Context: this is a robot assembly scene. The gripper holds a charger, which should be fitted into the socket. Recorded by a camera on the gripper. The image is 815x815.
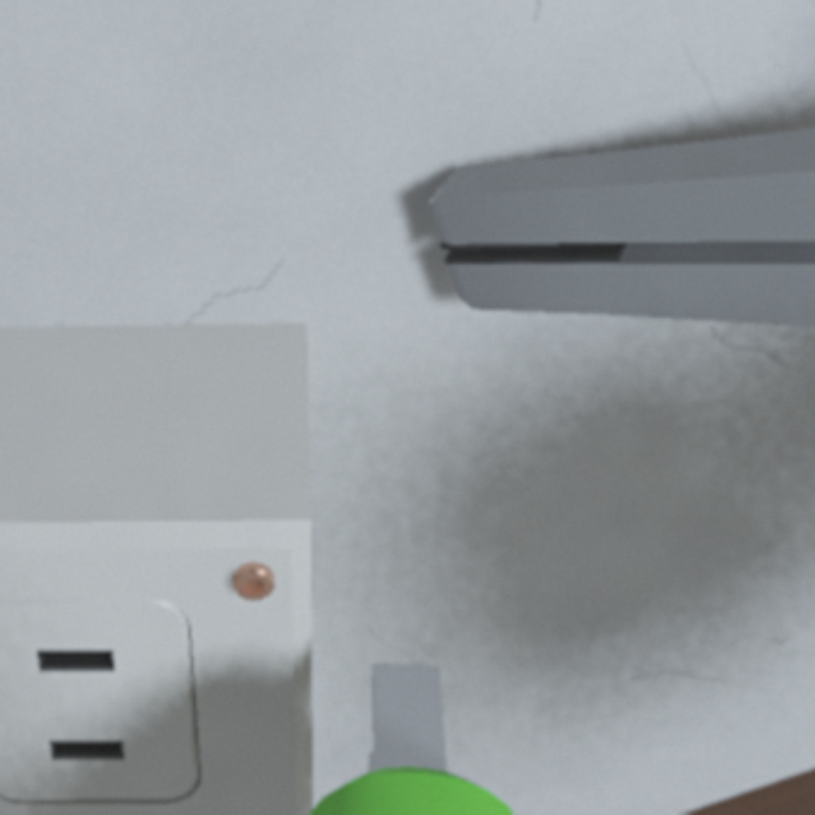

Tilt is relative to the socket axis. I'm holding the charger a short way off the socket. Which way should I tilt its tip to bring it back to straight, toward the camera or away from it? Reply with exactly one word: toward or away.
away
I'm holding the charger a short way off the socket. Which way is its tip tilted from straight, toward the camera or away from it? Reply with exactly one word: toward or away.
toward
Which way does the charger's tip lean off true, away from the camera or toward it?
Toward
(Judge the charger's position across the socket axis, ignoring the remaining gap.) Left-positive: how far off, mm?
-32.0 mm
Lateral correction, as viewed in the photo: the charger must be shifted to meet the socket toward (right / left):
Left
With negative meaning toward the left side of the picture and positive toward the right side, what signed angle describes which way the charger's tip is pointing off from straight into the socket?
+2.2°
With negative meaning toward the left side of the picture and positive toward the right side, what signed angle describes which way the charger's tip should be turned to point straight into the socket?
-2.2°
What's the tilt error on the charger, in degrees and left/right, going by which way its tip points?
2.2° right
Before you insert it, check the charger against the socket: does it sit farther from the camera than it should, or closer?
Closer
